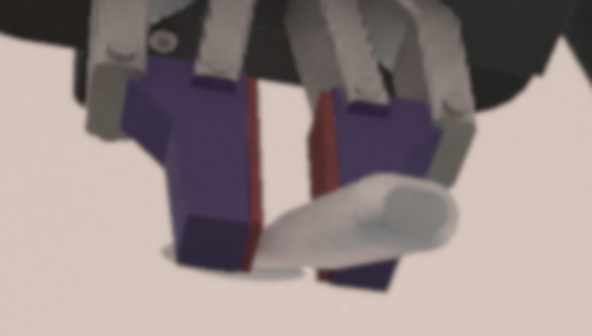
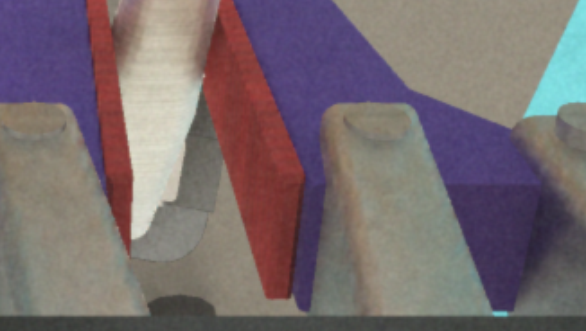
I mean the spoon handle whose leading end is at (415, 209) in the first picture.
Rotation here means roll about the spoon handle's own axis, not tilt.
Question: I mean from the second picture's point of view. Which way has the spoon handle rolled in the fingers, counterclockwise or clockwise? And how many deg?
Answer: counterclockwise, 2°
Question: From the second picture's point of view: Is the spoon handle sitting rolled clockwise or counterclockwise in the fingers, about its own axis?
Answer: counterclockwise
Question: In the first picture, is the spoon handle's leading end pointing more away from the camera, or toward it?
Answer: toward
